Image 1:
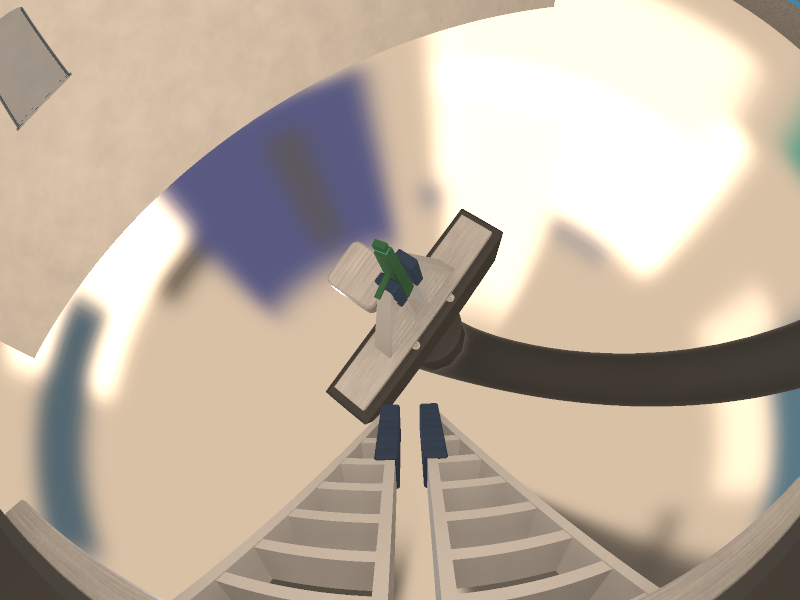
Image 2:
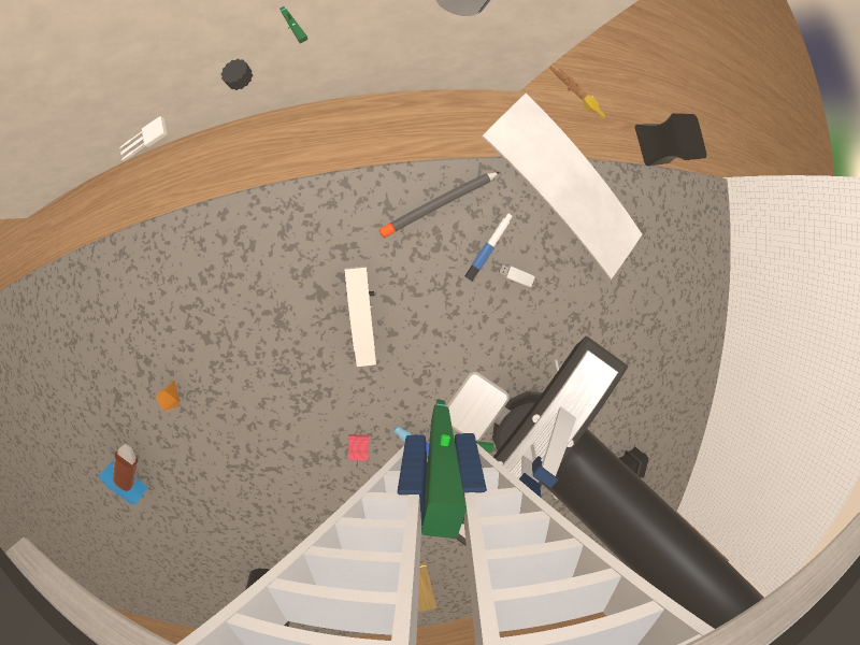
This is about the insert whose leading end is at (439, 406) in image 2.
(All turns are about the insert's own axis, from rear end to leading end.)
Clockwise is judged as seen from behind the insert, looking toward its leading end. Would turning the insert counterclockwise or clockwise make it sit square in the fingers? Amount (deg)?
Counterclockwise, 12 degrees
